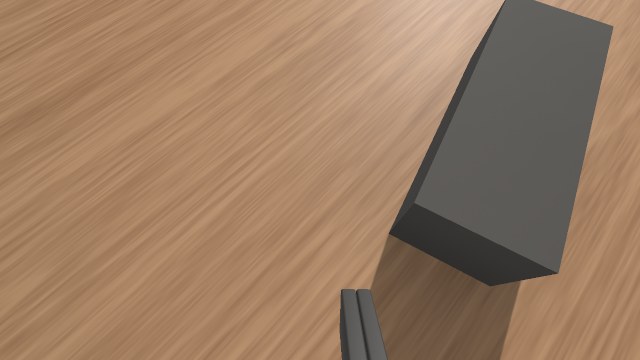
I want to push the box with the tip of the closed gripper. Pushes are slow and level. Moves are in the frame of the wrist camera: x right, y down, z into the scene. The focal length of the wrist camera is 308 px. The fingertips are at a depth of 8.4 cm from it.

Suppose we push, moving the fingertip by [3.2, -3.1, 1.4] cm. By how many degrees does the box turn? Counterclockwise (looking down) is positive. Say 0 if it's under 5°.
0
